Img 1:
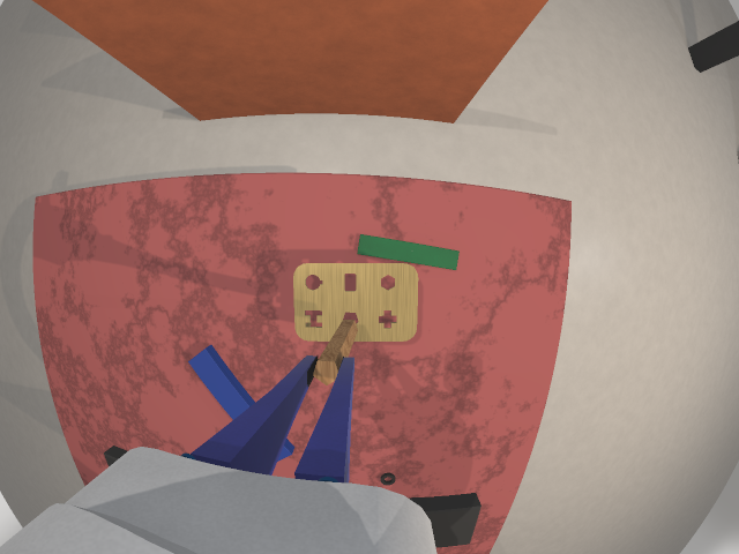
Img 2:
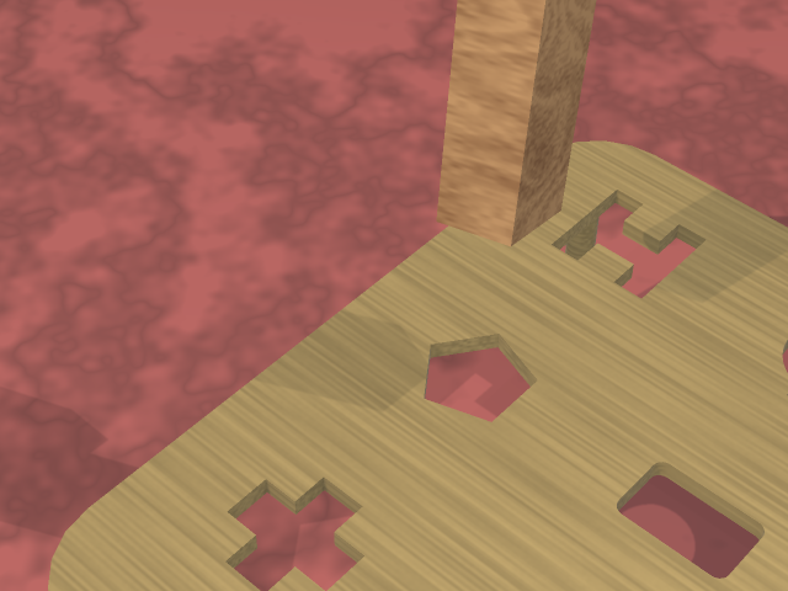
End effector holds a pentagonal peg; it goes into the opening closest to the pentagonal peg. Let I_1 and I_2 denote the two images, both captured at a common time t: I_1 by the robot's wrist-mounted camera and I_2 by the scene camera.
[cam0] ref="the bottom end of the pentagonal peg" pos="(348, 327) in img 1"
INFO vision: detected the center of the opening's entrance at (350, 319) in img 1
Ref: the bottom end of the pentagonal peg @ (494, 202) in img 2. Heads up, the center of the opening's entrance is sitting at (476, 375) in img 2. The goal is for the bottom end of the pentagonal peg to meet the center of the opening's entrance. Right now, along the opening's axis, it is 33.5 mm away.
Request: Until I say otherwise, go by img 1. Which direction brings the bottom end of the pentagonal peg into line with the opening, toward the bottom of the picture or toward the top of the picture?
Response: down
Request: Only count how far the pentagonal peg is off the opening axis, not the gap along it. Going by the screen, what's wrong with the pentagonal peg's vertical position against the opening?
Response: It's high
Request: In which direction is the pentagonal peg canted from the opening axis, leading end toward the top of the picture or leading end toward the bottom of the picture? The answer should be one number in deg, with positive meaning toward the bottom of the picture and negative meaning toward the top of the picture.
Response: 0
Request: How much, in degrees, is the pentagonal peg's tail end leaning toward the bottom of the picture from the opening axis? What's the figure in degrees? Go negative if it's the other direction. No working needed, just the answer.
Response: 0
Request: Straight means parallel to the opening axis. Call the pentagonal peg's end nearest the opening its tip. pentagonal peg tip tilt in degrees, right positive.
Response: 5
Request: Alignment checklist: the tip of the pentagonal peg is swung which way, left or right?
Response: right
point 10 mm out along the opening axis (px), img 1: (350, 321)
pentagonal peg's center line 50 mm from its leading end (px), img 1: (340, 344)
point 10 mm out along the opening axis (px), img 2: (479, 327)
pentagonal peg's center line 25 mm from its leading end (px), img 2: (516, 30)
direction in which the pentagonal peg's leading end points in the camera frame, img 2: [-0.05, 0.73, 0.68]
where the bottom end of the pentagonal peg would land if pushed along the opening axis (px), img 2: (482, 378)
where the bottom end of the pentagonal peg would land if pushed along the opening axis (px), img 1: (350, 318)
